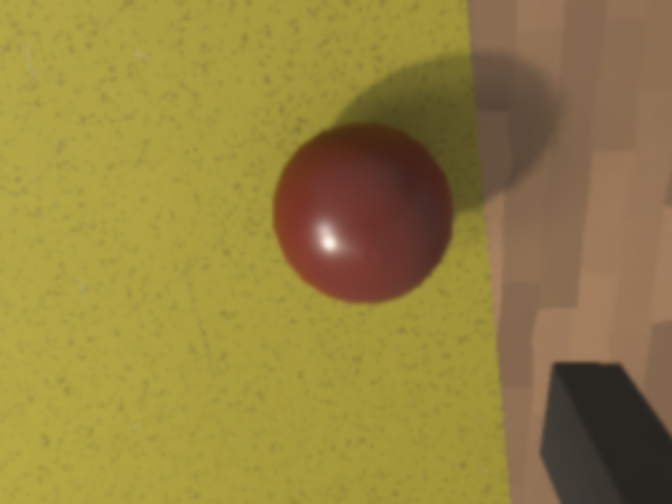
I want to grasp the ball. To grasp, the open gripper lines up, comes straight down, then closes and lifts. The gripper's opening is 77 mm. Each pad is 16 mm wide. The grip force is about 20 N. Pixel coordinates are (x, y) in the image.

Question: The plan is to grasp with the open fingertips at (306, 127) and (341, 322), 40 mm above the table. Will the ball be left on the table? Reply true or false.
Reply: false
